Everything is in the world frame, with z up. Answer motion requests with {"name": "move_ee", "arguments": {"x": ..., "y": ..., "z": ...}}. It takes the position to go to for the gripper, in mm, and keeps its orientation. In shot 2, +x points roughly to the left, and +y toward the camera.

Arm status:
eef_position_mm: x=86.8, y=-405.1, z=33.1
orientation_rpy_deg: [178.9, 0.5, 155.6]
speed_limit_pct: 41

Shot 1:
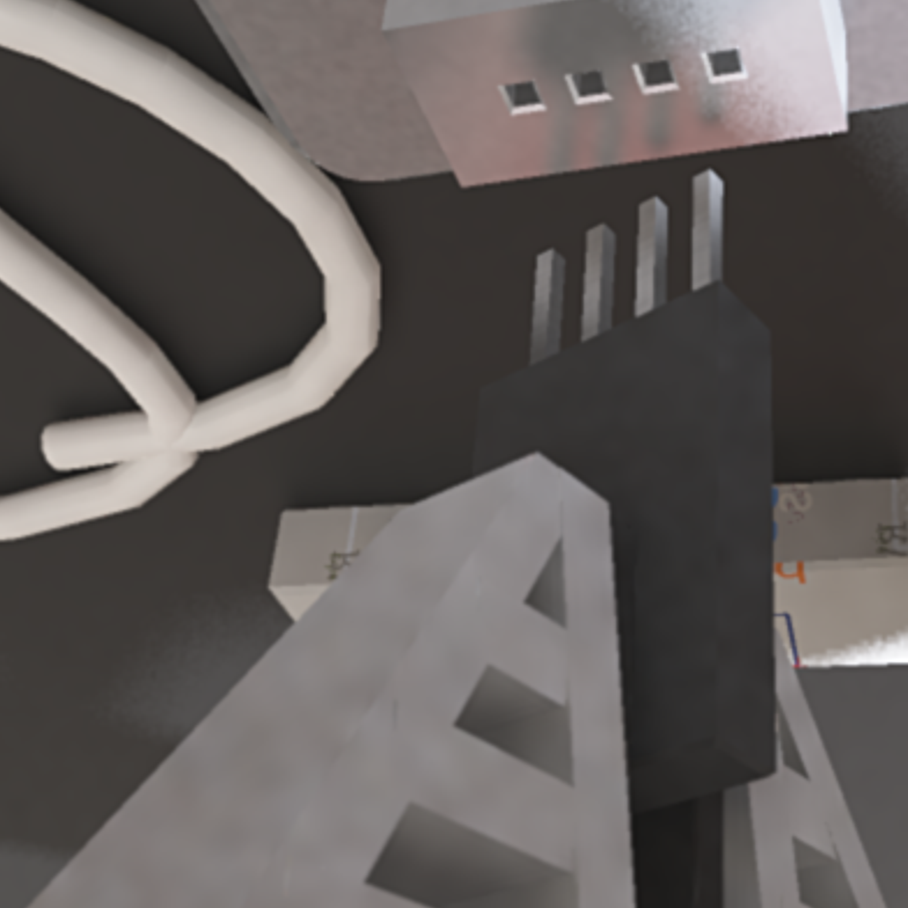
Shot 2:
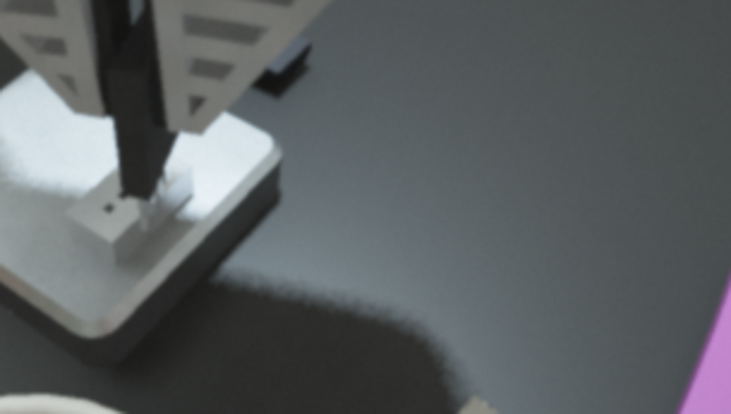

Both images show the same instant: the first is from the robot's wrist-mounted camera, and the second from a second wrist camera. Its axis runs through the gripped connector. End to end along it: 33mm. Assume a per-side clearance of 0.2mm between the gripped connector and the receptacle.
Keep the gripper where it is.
{"name": "move_ee", "arguments": {"x": 86.8, "y": -405.1, "z": 33.1}}
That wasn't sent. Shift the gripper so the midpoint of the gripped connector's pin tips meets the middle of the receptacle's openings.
{"name": "move_ee", "arguments": {"x": 90.5, "y": -411.3, "z": 30.8}}
